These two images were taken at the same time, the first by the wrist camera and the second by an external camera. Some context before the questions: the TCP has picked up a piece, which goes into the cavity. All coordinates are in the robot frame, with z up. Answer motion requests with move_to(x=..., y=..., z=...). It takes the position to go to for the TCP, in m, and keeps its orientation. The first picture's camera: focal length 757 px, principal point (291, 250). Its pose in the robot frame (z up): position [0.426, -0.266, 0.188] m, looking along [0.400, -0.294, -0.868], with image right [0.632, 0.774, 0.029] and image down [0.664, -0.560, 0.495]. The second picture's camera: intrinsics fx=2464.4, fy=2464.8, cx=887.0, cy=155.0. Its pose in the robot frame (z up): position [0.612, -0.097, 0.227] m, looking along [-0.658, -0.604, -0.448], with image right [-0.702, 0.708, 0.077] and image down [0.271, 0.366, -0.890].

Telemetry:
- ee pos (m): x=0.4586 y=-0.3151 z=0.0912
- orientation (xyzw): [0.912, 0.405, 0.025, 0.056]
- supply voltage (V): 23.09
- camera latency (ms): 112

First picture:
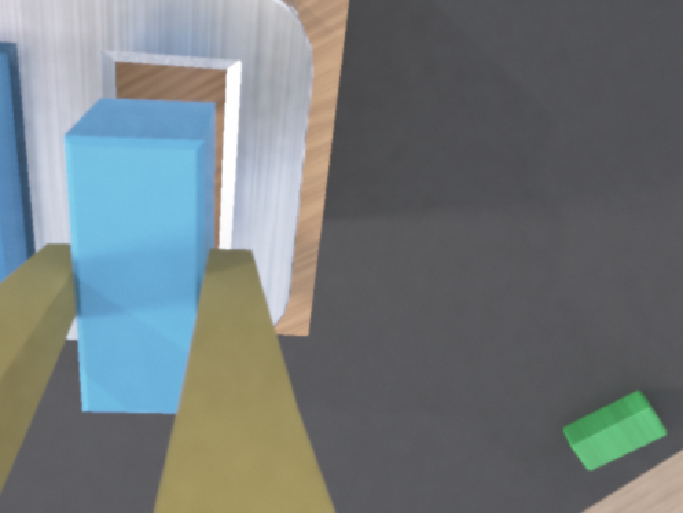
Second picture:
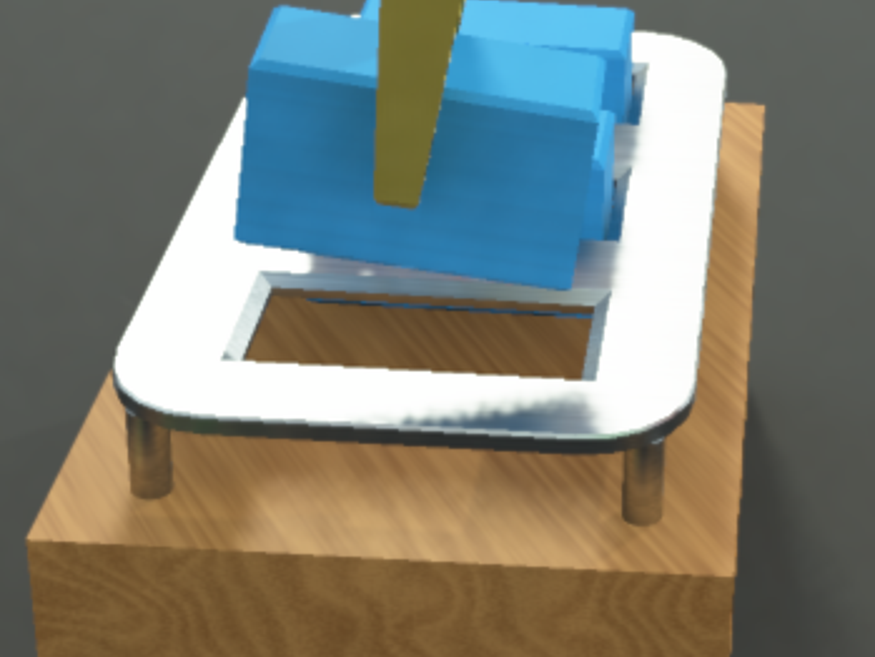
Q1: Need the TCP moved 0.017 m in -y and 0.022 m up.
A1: move_to(x=0.4586, y=-0.3321, z=0.1132)
